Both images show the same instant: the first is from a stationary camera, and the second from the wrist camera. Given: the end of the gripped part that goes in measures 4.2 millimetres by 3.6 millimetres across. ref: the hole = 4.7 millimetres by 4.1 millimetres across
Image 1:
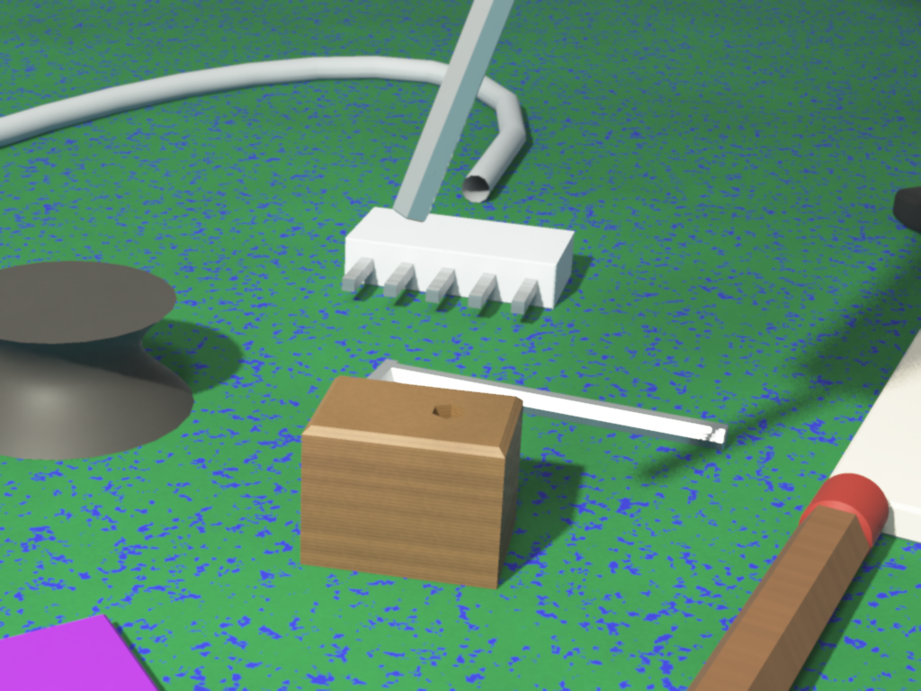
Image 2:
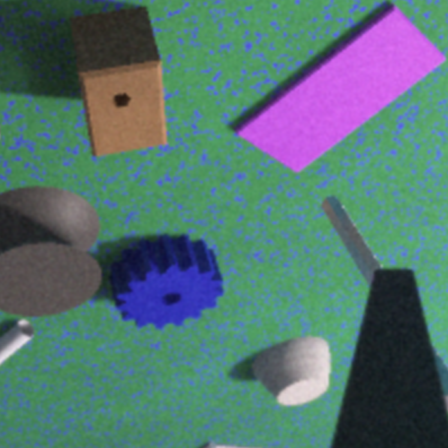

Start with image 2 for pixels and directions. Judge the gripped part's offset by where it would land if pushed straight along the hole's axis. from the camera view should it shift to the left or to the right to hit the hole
to the left

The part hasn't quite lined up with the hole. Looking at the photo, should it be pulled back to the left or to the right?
It should be pulled back to the left.

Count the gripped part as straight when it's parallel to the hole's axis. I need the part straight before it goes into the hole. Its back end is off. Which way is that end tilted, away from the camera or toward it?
Toward the camera.

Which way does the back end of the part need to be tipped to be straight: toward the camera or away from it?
The back end needs to be tipped away from the camera.

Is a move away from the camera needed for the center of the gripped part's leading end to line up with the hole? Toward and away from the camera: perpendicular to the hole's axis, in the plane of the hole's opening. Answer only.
No

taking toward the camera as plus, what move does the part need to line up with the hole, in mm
+6.7 mm
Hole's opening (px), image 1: (448, 411)
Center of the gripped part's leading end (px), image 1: (409, 214)
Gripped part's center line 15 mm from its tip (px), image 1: (461, 83)
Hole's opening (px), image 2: (120, 100)
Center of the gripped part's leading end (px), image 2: (330, 203)
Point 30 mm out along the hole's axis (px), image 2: (145, 204)
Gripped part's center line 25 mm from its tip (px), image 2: (375, 275)
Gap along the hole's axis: 39.1 mm
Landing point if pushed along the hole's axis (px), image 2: (275, 73)
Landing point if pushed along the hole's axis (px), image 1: (397, 542)

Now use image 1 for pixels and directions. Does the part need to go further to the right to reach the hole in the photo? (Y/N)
Y

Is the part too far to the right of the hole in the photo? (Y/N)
N
